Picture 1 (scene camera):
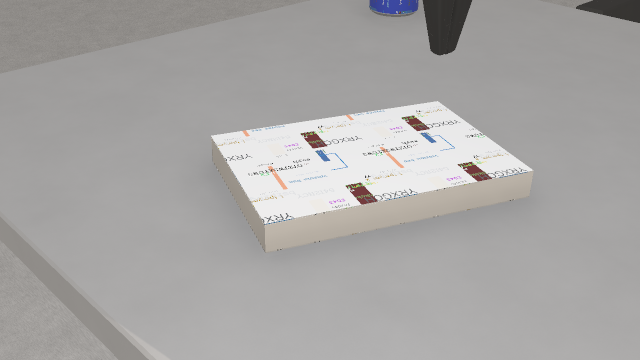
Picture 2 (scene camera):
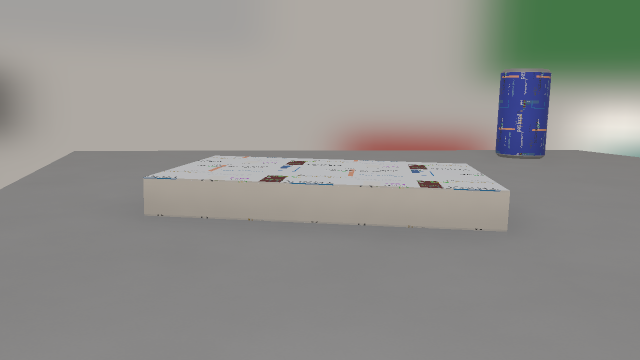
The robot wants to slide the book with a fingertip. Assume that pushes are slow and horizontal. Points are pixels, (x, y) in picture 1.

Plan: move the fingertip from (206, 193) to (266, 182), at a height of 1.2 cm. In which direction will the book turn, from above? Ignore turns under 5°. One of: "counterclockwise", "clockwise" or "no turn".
no turn
